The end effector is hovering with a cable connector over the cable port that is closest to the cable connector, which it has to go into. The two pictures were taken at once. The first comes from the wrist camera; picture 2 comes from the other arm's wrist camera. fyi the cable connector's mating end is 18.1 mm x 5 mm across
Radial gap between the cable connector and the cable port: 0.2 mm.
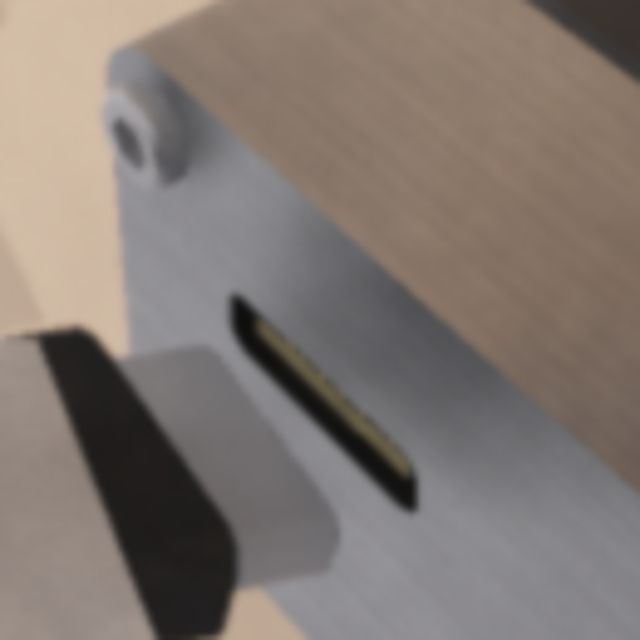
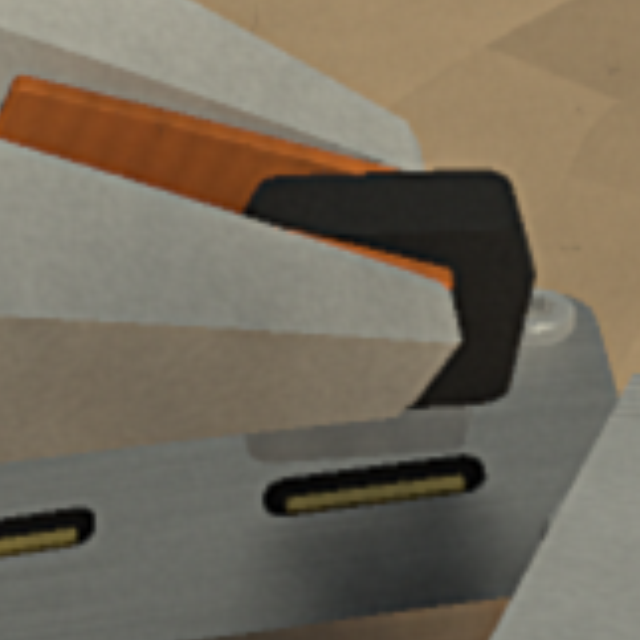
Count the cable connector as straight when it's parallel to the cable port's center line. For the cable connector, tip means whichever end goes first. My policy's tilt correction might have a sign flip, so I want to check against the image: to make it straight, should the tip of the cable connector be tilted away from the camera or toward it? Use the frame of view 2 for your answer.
The tip should be tilted toward the camera.
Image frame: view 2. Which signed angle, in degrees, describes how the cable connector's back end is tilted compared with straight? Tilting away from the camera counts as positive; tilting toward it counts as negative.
-16°
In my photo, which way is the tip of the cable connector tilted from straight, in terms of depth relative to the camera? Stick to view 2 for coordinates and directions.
Away from the camera
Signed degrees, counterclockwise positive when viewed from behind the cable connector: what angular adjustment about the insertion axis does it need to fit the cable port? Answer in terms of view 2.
-4
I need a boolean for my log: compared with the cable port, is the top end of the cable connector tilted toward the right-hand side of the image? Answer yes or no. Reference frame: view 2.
yes
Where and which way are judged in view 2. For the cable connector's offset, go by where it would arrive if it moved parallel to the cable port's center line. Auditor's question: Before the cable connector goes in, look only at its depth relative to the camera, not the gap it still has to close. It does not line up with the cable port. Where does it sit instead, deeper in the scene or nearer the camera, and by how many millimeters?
Deeper in the scene, 0.9 mm
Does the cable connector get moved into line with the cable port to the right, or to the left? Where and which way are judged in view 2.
right
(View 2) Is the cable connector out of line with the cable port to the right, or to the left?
left
